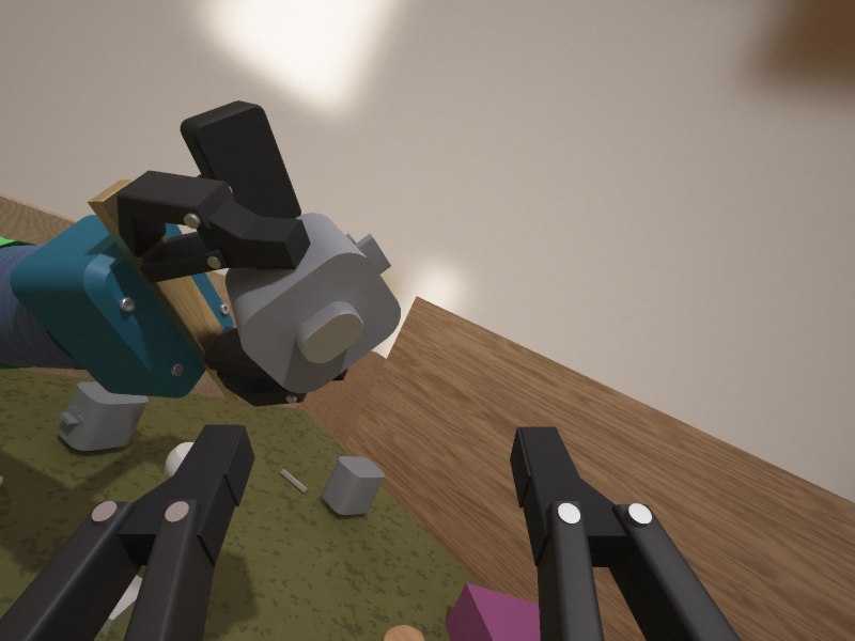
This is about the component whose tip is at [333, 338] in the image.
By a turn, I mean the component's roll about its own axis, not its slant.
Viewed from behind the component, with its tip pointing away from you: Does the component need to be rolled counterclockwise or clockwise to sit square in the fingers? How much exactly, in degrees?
Counterclockwise, 15°
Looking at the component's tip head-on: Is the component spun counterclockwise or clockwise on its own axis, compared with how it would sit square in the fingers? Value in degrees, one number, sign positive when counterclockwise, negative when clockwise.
15
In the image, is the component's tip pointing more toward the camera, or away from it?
Toward
